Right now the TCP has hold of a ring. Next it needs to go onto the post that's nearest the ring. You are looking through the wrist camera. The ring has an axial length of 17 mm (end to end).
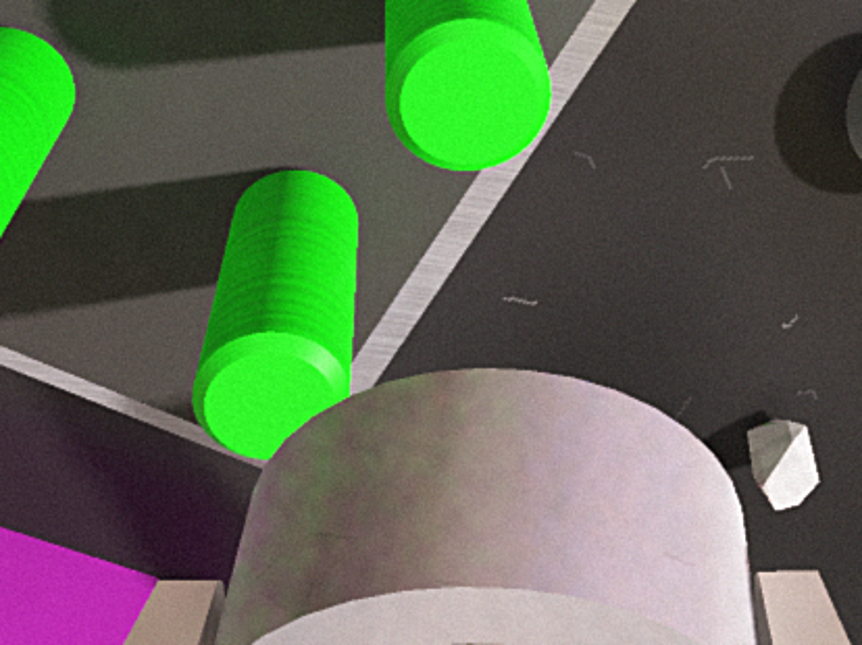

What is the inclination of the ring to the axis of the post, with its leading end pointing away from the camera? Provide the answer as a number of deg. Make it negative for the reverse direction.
-10
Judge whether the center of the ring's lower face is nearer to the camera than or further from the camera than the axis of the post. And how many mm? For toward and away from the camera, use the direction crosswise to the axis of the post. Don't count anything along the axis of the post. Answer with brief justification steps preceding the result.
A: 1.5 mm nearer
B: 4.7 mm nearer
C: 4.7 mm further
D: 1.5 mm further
Leading end at (497, 536), post at (469, 102)
Gap along the axis ≈ 71.0 mm
Pushed straight on, it lands at (452, 137)
Its miss has a component of 32.2 px further from the camera
Scale that way ≈ 6.85 px/mm
Offset = 32.2 / 6.85 = 4.7 mm
Answer: C
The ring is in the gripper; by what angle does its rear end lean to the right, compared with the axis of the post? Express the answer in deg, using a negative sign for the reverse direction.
-9
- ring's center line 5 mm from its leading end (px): (493, 595)
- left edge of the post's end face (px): (401, 112)
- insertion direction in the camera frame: [-0.13, -0.35, 0.93]
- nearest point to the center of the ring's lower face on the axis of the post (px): (526, 483)
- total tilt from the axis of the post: 13 degrees
